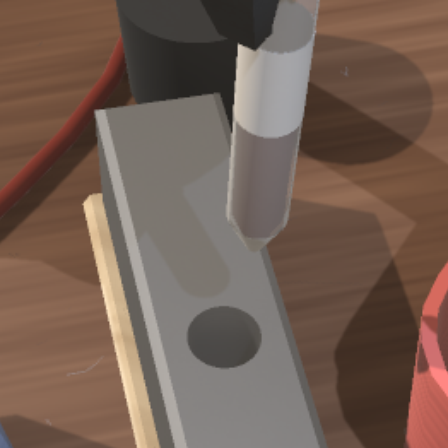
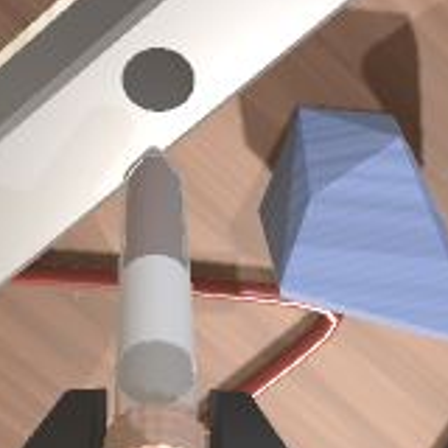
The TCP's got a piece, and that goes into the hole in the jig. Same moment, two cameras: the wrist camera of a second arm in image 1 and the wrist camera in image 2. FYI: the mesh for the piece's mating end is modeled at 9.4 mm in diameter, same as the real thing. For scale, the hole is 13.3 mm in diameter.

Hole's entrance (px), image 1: (224, 336)
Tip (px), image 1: (254, 245)
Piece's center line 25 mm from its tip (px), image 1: (265, 142)
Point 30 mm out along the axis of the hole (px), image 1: (228, 230)
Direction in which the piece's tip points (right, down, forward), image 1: [-0.08, 0.47, 0.88]
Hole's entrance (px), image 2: (158, 80)
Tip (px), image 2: (153, 152)
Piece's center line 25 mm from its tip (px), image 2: (154, 253)
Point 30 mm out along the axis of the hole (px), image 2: (154, 181)
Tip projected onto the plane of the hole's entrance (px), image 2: (157, 57)
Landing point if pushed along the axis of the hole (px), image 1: (247, 348)

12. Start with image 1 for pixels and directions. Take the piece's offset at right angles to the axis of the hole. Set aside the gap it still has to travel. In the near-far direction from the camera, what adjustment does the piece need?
Move it farther from the camera.

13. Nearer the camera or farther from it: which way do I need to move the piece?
Farther from it.

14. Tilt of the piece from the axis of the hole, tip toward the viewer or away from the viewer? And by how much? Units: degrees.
3 deg away

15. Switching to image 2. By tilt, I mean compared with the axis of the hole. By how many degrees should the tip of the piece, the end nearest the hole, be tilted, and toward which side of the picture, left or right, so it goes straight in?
2° to the right

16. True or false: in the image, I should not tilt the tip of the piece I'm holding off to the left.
True

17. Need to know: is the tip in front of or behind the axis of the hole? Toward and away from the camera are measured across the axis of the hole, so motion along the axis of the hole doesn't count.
In front

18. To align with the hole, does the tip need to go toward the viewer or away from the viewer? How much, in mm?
4.6 mm away
